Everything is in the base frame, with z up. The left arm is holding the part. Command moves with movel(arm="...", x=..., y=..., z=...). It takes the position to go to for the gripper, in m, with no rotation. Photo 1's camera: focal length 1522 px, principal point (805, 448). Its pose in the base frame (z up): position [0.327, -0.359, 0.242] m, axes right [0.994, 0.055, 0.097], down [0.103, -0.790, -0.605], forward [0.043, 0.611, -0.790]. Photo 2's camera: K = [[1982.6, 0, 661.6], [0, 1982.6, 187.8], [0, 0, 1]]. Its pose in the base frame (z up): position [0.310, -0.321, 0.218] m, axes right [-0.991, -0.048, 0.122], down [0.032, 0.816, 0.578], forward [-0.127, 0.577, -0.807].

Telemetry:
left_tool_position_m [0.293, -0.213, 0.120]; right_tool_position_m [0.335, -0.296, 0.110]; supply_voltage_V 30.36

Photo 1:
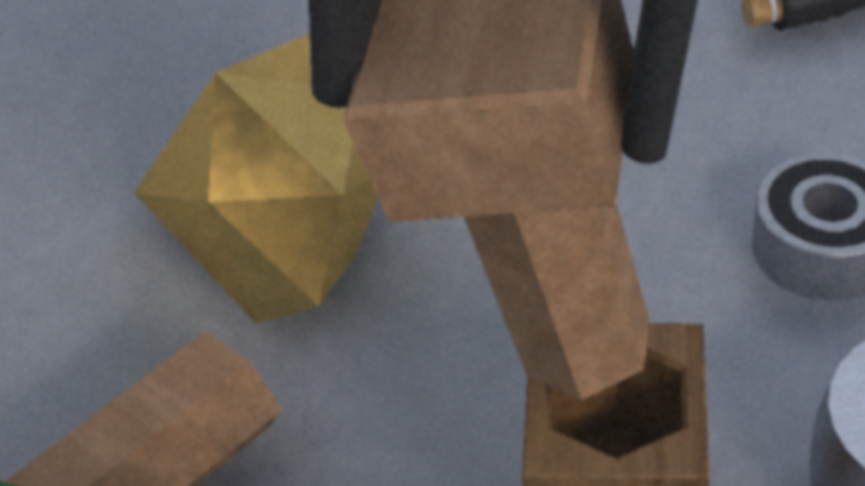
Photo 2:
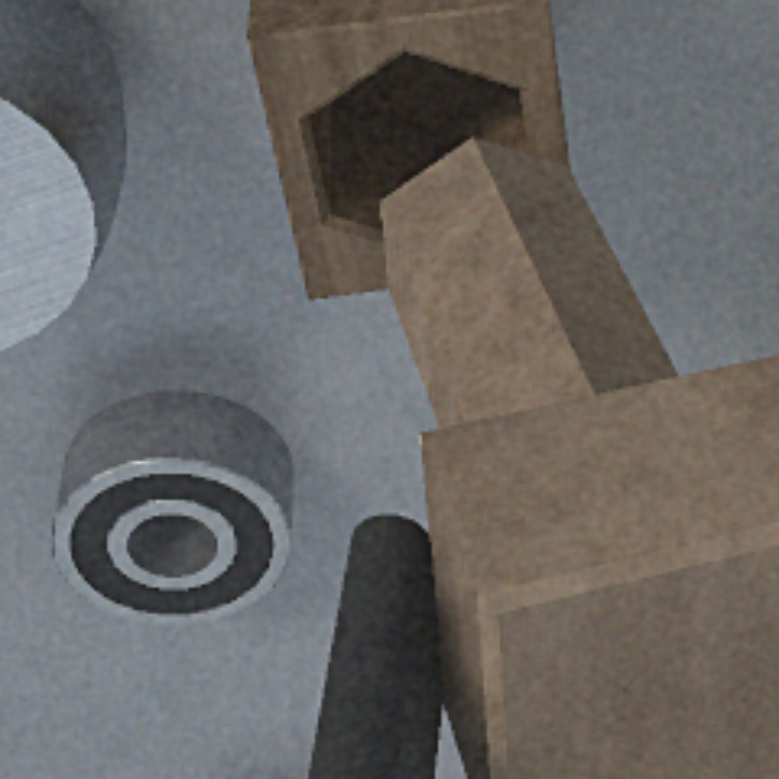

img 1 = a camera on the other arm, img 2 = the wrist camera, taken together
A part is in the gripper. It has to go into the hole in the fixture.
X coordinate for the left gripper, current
0.293 m
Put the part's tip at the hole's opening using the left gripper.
movel(arm="left", x=0.298, y=-0.217, z=0.115)
